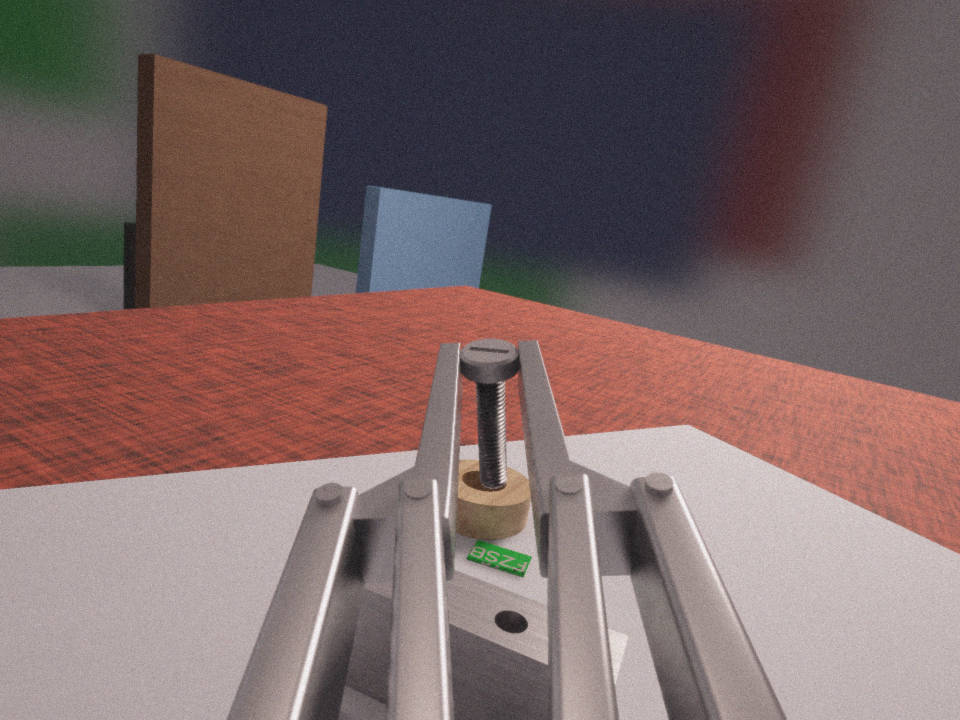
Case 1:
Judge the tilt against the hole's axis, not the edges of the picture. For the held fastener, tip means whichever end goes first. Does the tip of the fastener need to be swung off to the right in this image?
No.

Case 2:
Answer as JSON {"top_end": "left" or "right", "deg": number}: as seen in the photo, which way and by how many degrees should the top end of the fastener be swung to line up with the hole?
{"top_end": "right", "deg": 9}

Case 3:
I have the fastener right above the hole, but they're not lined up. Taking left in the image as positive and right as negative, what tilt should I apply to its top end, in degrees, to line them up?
-9°

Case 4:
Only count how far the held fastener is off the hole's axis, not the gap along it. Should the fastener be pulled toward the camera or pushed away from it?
pulled

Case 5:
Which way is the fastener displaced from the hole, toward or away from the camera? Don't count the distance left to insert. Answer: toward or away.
away

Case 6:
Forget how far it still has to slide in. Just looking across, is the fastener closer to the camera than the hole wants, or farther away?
farther away

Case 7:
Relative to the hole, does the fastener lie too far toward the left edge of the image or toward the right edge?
It lies too far toward the left edge.

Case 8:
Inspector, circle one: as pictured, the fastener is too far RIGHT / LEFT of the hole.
Left

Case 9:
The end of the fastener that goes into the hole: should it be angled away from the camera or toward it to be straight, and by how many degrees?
Toward the camera, 15°
